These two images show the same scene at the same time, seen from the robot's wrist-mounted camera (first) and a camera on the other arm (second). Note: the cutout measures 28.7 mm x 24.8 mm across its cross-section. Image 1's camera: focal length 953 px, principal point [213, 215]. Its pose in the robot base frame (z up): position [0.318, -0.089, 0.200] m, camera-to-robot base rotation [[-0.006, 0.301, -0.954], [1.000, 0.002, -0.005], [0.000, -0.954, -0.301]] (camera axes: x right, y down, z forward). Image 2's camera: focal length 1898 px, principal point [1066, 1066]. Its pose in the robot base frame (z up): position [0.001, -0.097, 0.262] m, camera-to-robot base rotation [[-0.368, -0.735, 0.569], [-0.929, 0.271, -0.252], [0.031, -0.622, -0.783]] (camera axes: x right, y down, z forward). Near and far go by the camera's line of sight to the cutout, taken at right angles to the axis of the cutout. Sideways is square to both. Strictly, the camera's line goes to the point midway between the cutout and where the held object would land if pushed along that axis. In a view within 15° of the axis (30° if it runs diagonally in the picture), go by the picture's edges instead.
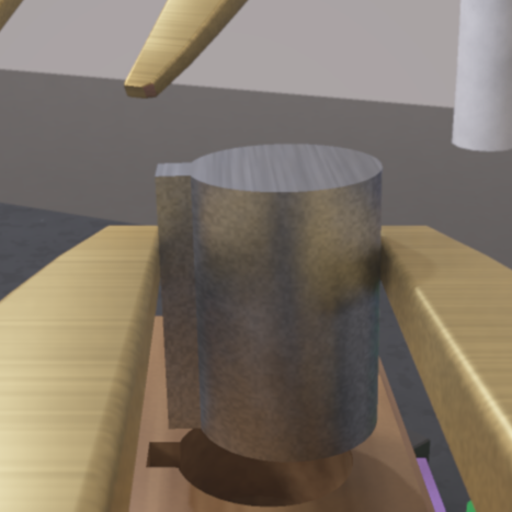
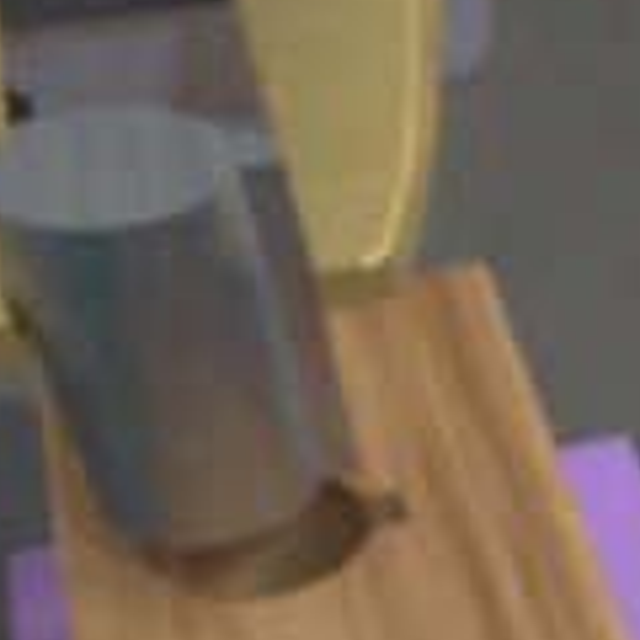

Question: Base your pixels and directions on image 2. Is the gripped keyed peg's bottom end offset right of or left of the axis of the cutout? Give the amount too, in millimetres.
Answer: Left, 2.9 mm
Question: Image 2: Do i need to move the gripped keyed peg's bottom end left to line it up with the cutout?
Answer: No
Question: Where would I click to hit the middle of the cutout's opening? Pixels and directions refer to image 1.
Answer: [263, 454]
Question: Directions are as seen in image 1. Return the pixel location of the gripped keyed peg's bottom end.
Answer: [287, 413]
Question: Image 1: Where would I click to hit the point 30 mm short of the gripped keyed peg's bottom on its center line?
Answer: [284, 202]
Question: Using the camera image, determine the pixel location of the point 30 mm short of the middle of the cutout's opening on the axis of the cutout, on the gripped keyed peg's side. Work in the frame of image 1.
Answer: [267, 252]
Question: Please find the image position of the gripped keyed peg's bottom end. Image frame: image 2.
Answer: [209, 479]
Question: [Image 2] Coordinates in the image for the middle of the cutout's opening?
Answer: [258, 533]
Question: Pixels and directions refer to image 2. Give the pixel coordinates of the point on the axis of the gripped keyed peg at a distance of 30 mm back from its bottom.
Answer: [121, 214]
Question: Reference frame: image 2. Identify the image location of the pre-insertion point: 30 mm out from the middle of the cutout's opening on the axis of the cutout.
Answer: [168, 283]
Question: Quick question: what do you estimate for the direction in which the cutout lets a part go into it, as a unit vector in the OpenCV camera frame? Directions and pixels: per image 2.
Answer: [-0.03, 0.62, 0.78]
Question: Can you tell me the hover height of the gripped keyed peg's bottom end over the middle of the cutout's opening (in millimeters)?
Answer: 7.1 mm
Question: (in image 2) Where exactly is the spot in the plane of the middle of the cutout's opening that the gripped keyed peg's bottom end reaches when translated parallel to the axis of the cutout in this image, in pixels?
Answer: [229, 533]
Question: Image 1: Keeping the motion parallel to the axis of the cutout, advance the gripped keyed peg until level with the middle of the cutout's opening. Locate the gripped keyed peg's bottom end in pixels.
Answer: [286, 459]
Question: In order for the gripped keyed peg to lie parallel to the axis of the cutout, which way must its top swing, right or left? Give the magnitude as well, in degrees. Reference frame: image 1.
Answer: Right, 2.0°
